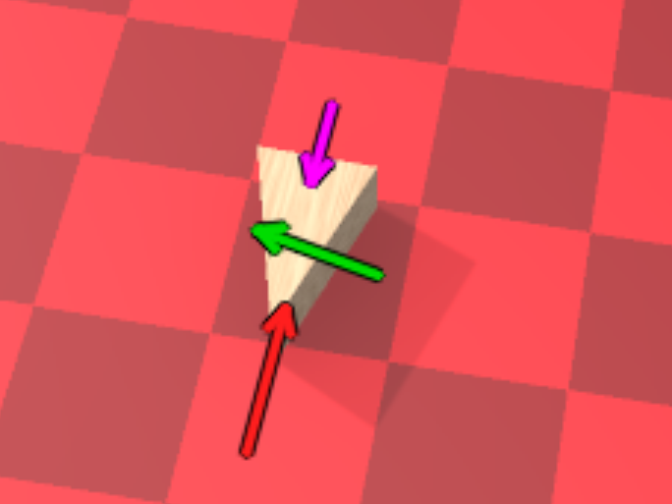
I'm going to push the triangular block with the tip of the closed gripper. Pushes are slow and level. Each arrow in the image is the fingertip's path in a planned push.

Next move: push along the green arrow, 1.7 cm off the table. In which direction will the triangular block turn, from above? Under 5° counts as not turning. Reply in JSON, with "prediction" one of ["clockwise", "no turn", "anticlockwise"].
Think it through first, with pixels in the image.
The push goes from [378, 275] to [257, 230].
In the image, it goes mostly left.
The center of mass is at [304, 230]. Projected to the push's height, it's at [303, 222].
The push's line passes below the center of mass.
Pushing left, below the center of mass, turns it clockwise.
Answer: {"prediction": "clockwise"}
